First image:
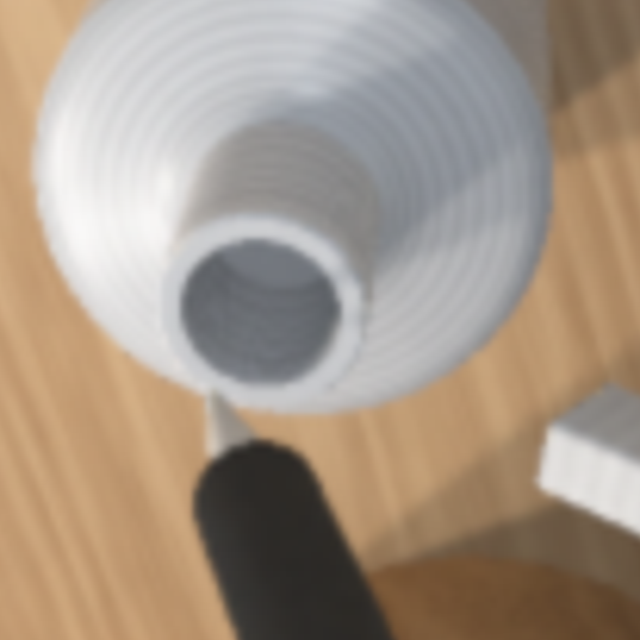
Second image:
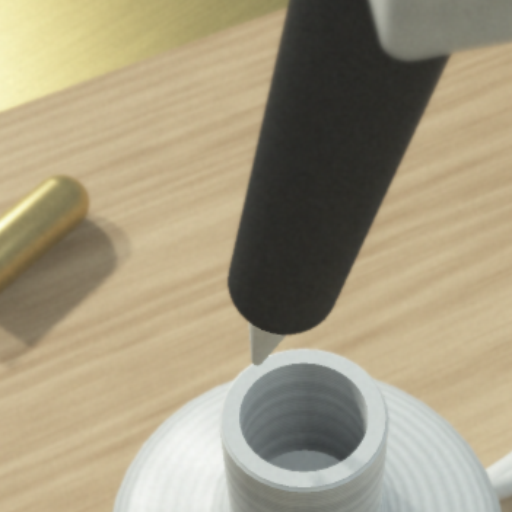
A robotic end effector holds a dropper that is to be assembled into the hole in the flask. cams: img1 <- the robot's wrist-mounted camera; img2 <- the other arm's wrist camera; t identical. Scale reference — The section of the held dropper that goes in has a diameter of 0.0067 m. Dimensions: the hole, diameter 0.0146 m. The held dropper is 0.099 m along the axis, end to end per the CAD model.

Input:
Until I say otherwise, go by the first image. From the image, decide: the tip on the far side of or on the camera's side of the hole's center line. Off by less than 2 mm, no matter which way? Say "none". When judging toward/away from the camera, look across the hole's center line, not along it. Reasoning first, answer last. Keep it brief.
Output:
The first image: tip at (213, 396), hole at (260, 313)
The second image: tip at (257, 359), hole at (303, 415)
Let g be the gap along the axis, d the offset away from the first image's camera, and s the offset to the right in the first image
s ≈ -2.4 mm
In the first image it looks 7.9 mm out along the axis: 0.47 g + 0.88 d + 0.01 s = 7.9
In the second image it looks -5.0 mm across the axis (right is positive): -1.0 d - 0.04 s = -5.0
Solving: g = 7.3 mm, d = 5.1 mm
=> Far side
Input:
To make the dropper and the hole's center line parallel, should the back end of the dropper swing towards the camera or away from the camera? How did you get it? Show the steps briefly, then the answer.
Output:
Tip at (213, 396)
30 mm back along its center line: (279, 556)
If it were straight, that would be at (164, 597)
The difference has a component of 57.8 px towards the camera
At about 11.4 px/mm, that's 57.8 / 11.4 = 5.1 mm
Its back end leans asin(5.1 / 30) = 10° that way, so its tip points away from the camera
=> Away
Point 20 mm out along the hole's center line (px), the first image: (235, 429)
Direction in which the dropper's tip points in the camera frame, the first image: [-0.12, -0.23, 0.97]
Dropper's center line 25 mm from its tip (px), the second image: (289, 263)
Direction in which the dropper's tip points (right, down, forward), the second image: [-0.10, 0.37, 0.92]
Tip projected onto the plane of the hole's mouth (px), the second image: (259, 396)
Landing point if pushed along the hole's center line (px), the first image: (223, 356)
